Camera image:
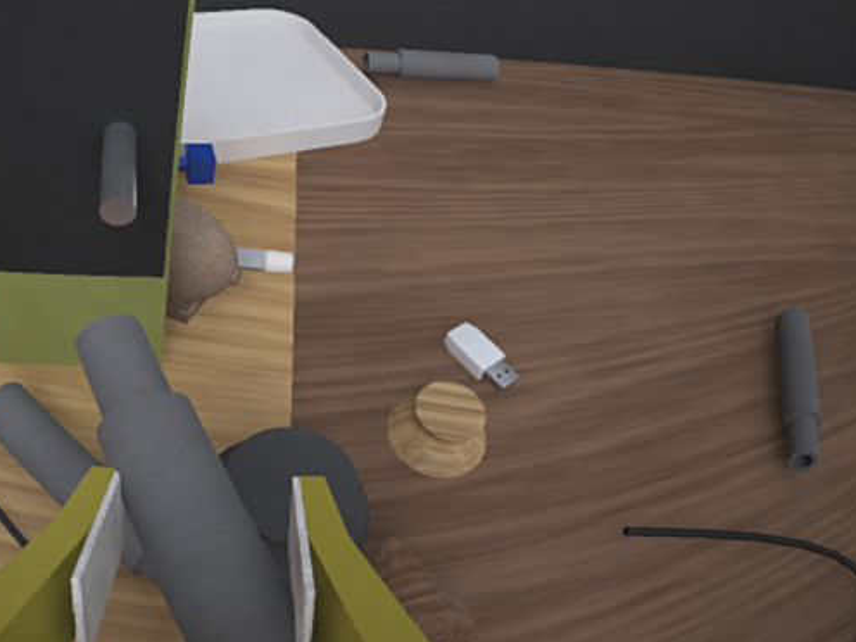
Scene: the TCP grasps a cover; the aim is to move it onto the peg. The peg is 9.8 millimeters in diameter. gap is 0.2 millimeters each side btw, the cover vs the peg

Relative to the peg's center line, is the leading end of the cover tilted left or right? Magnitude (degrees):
left, 18.1°
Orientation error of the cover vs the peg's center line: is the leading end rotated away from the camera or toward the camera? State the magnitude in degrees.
toward, 1.2°
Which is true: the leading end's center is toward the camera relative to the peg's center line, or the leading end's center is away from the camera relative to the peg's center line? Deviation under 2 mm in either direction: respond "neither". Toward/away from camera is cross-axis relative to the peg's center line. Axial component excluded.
away
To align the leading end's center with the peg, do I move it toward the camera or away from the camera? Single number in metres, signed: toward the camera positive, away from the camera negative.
+0.005
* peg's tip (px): [118, 211]
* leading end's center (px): [108, 336]
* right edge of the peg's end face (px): [136, 212]
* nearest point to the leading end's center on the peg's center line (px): [117, 321]
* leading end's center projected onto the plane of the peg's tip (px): [110, 226]
